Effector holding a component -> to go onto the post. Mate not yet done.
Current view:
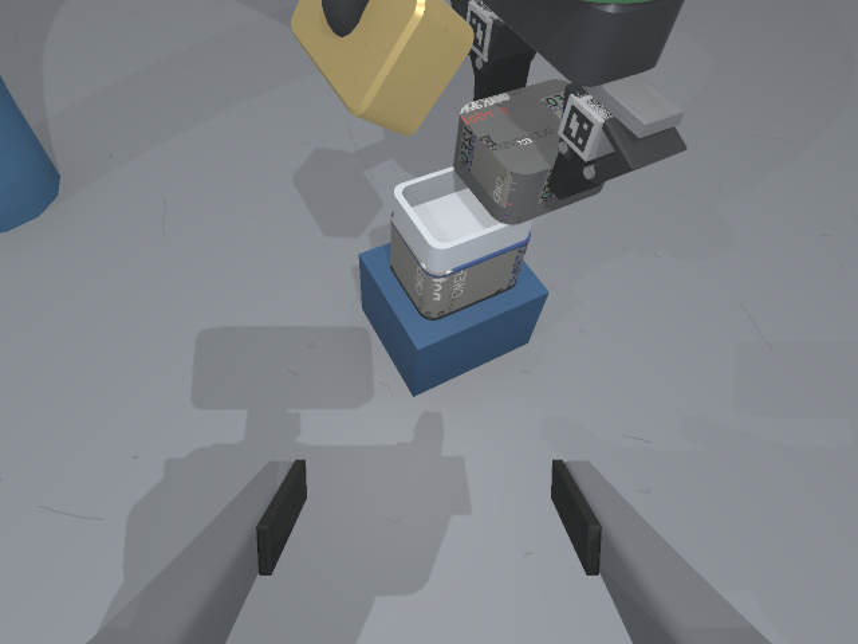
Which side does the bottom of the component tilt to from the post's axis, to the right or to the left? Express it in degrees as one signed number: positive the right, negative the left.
0
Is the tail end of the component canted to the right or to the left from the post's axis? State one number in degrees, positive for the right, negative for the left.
0
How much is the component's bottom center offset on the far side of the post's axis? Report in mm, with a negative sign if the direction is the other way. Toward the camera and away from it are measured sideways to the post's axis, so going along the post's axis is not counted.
24
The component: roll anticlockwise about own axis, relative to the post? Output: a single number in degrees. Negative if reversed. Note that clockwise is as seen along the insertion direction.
0
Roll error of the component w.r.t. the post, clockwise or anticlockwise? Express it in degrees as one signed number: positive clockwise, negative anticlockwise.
0
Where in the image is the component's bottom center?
[527, 174]
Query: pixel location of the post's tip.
[465, 199]
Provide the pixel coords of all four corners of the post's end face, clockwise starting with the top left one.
[388, 187], [490, 154], [542, 212], [435, 253]
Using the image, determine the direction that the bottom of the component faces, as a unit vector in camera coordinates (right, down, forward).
[-0.07, 0.55, 0.83]
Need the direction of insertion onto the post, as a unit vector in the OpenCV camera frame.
[-0.07, 0.55, 0.83]
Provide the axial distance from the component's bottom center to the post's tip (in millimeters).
1
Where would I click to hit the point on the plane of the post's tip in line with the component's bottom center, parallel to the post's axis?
[527, 176]
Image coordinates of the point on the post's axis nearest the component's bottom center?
[465, 198]
